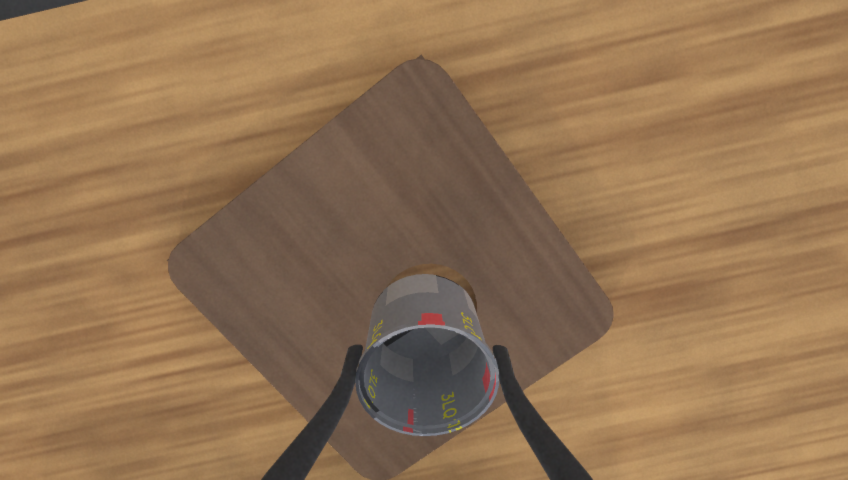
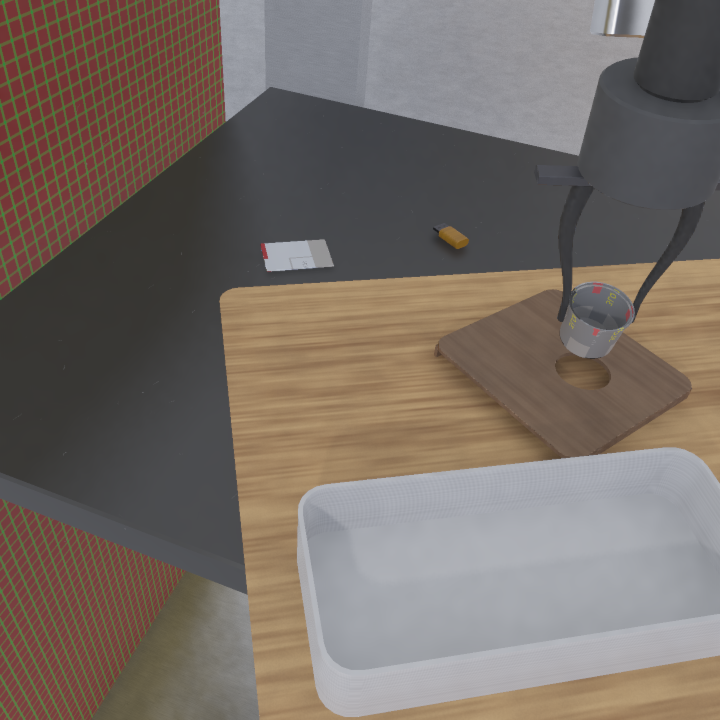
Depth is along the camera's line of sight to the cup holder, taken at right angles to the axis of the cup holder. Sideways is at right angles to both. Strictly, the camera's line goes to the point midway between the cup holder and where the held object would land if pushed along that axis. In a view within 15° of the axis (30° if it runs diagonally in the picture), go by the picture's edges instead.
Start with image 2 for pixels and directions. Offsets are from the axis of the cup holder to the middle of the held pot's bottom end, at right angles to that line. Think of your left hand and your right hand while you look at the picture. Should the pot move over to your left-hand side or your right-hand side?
It should move over to the right-hand side.
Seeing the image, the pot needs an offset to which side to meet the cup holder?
The right
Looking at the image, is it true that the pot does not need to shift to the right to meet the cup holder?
No
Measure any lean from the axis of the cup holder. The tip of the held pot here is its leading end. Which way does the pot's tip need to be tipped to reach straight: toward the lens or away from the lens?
Toward the lens, by 10°.
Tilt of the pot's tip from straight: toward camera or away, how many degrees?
Away, 10°
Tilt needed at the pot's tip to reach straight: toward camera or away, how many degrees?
Toward, 10°
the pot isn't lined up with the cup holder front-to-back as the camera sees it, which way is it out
back, away from the camera
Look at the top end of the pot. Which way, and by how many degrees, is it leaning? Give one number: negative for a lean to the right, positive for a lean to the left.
-4°
